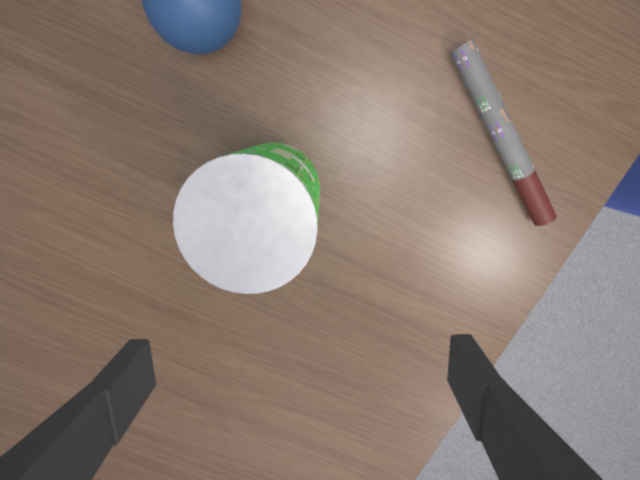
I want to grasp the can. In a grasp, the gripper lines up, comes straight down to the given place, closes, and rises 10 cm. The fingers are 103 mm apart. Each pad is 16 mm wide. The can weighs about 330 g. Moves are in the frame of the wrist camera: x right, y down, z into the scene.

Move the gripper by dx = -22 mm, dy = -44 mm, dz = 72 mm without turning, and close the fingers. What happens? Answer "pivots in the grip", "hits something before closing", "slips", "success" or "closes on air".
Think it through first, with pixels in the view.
Open fingertips: [168, 238] and [361, 234]
Their height above the table: 96 mm
Way in: clear.
The fingers overlap it by 26 mm from their tips.
Width at the pads: 65 mm
Once gripped, the pads press on it about 5° from head-on.
Weight: about 330 g
Center of mass: [264, 202], 12 mm horizontally from the middle of where it's gripped
The pads can hold that.
Answer: success
